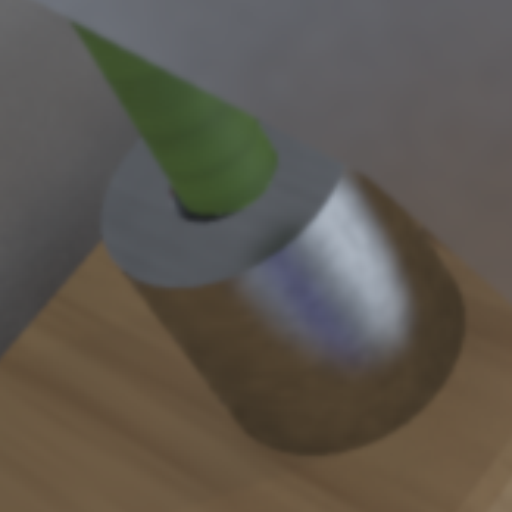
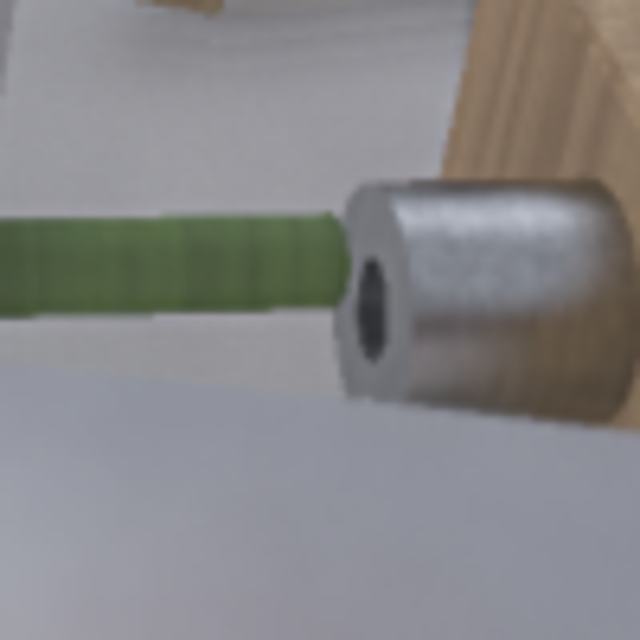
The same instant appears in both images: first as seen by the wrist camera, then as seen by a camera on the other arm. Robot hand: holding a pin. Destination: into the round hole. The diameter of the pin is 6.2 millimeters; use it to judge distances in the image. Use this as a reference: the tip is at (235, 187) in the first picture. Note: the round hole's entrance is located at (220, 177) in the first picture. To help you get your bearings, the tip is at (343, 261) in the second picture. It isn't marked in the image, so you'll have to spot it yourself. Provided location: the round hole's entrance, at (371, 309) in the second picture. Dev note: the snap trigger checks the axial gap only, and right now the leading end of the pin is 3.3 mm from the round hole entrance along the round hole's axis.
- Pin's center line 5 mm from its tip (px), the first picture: (194, 120)
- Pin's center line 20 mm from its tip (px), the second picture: (28, 268)
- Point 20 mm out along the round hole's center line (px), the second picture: (71, 319)
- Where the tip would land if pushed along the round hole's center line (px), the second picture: (393, 259)
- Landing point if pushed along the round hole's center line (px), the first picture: (262, 225)

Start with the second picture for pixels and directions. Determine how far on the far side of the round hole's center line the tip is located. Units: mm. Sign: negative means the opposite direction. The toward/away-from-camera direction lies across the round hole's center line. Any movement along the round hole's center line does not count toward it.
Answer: -4.8

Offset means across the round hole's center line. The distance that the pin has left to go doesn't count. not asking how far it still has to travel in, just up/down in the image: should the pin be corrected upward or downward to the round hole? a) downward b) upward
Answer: a

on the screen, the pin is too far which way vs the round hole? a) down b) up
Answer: b

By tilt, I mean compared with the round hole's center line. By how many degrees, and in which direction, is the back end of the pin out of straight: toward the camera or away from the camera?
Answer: 7°, away from the camera

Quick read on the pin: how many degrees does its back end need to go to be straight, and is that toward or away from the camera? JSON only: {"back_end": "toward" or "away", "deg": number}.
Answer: {"back_end": "toward", "deg": 7}

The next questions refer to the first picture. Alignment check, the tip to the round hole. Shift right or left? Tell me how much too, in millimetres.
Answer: Left, 0.4 mm
